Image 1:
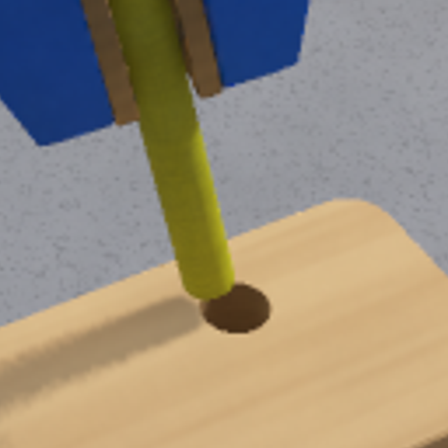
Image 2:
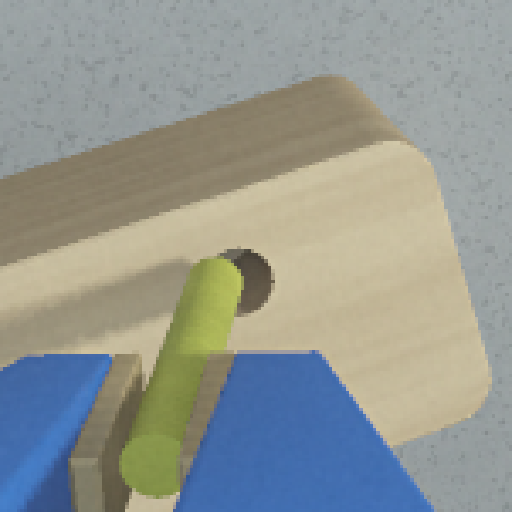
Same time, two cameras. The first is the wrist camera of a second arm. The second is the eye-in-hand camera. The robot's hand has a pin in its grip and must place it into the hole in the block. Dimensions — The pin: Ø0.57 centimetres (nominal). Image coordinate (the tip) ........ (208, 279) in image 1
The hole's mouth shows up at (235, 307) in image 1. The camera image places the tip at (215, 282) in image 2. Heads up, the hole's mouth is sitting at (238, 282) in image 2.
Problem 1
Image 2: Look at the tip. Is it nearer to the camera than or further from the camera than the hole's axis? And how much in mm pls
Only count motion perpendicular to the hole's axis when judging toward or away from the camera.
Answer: nearer, 2.2 mm
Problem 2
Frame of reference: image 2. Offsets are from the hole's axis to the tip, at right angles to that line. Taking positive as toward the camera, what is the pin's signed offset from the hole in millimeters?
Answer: +2.2 mm
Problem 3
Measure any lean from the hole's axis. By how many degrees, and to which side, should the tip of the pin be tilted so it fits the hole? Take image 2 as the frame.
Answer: 12° to the left
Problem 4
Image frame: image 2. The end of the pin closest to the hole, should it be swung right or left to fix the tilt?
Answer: It should be swung left.
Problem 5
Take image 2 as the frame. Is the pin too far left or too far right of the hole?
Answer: left
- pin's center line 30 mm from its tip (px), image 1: (156, 76)
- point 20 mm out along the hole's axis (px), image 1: (247, 171)
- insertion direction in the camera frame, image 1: [0.01, 0.62, 0.78]
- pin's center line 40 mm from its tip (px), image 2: (161, 447)
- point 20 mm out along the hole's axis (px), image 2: (265, 348)
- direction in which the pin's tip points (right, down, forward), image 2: [-0.04, -0.37, 0.93]
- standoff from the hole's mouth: 3.6 mm
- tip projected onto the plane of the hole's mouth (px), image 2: (211, 271)
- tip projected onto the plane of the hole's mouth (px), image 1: (207, 302)
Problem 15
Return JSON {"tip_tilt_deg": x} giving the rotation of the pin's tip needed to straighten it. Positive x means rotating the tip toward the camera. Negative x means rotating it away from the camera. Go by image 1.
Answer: {"tip_tilt_deg": 5}
